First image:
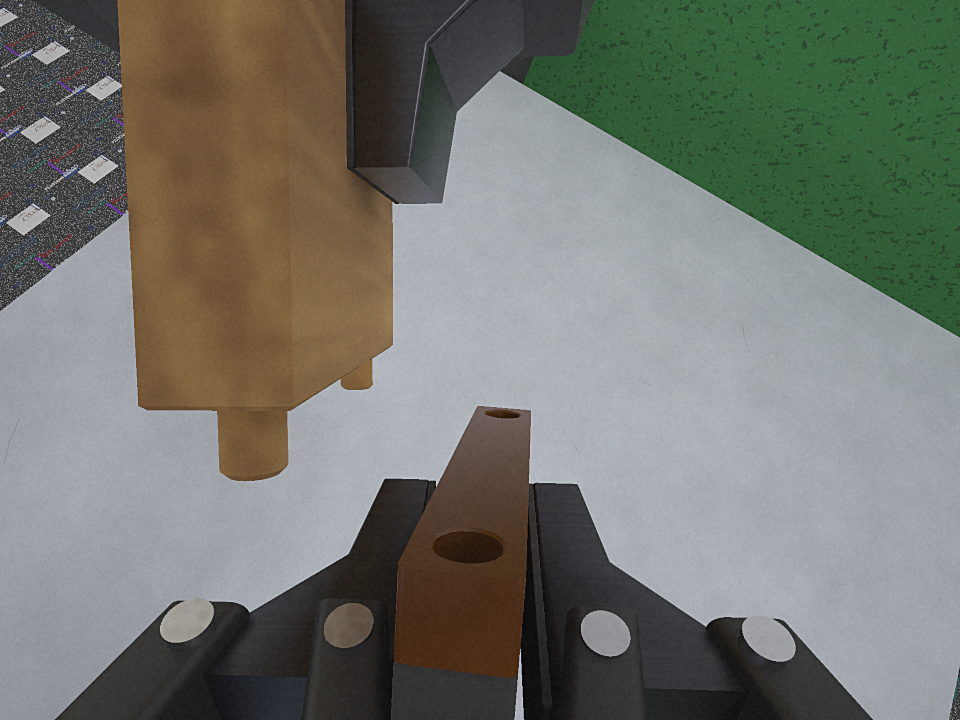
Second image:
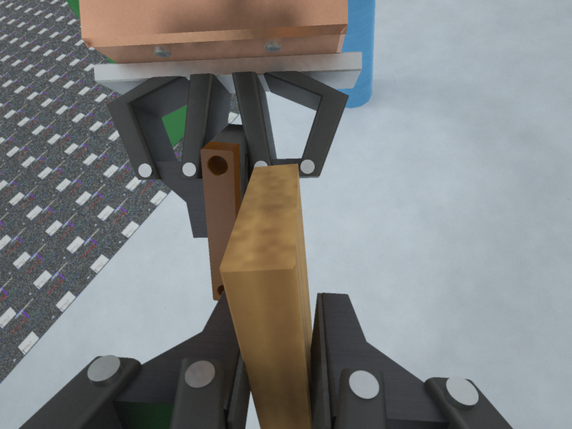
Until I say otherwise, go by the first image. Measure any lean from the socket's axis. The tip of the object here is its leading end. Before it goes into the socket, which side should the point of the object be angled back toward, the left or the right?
It should be angled back toward the left.
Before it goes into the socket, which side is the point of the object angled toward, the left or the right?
It's angled toward the right.
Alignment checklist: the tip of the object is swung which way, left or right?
right
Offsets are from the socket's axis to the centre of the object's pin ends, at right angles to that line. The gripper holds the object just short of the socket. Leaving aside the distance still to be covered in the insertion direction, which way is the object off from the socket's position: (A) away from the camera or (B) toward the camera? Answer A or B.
A
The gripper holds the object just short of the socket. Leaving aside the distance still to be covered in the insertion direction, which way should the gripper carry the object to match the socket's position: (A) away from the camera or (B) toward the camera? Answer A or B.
B
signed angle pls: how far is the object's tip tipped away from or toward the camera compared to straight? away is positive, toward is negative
-2°
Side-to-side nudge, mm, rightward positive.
21.4 mm
